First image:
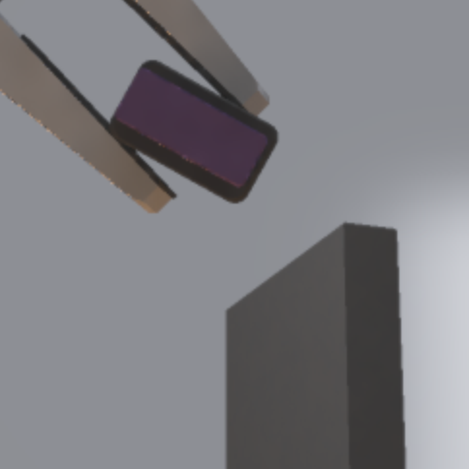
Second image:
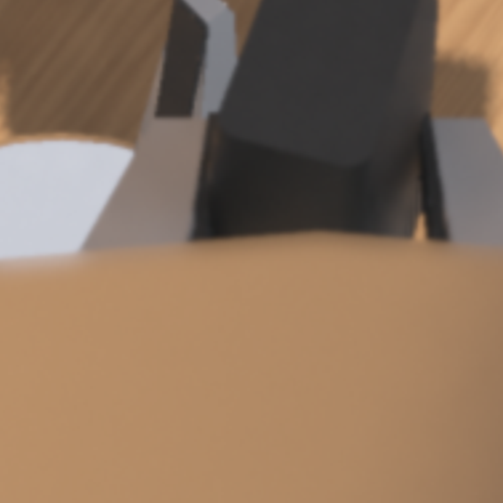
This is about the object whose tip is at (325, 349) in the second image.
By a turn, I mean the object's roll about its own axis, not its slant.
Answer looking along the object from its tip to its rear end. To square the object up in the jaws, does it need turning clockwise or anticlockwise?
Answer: clockwise
